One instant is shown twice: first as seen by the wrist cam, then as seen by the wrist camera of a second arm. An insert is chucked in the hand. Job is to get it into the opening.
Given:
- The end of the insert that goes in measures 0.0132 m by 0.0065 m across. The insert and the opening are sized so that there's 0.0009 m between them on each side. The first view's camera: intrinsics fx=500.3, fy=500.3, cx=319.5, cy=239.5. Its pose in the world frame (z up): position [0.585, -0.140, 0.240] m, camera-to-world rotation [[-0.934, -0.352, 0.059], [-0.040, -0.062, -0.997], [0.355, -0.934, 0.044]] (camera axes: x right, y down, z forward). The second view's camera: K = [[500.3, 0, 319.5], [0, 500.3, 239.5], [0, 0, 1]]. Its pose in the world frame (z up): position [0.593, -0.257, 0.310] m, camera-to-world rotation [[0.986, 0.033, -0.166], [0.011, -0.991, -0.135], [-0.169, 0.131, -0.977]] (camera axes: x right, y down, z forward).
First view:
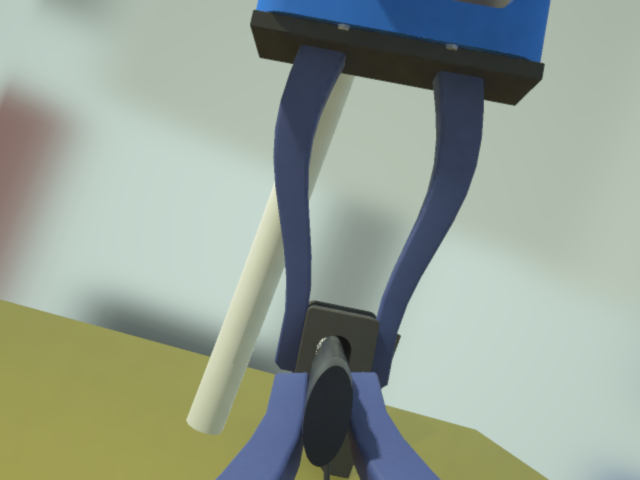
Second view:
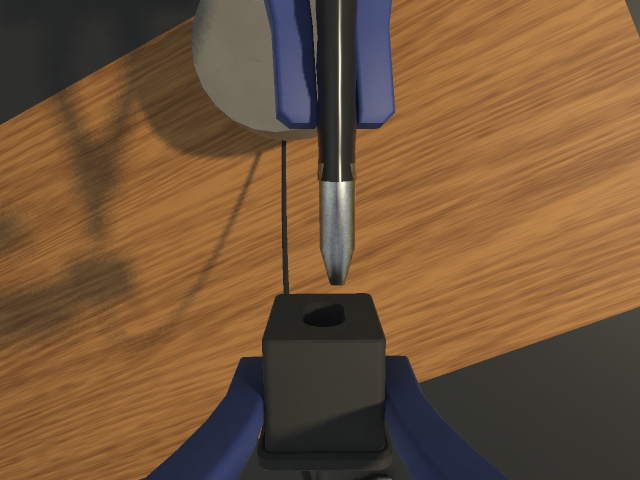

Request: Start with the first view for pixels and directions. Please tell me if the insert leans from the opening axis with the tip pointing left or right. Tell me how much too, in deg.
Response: 0.0°
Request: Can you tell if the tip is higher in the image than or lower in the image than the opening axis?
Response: Higher
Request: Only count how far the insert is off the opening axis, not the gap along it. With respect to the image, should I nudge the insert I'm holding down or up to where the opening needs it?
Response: down
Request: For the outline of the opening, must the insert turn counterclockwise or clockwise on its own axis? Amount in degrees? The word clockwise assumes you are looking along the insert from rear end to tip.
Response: Counterclockwise, 1.3°
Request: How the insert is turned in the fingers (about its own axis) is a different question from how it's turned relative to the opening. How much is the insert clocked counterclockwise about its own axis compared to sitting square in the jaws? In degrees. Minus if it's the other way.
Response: -13.2
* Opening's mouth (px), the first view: [334, 361]
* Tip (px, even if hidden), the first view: [326, 358]
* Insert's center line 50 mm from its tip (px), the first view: [327, 395]
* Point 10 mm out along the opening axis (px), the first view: [335, 366]
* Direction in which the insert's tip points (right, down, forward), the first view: [0.01, 0.11, 0.99]
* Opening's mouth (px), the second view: [323, 313]
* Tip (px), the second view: [337, 281]
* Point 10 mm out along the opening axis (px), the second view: [323, 264]
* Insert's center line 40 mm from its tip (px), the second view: [336, 63]
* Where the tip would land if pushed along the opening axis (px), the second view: [337, 315]
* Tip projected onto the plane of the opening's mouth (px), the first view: [326, 355]
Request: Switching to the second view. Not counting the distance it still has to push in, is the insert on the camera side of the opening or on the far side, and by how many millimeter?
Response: On the camera side, 1.1 mm.
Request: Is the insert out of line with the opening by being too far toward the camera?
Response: Yes
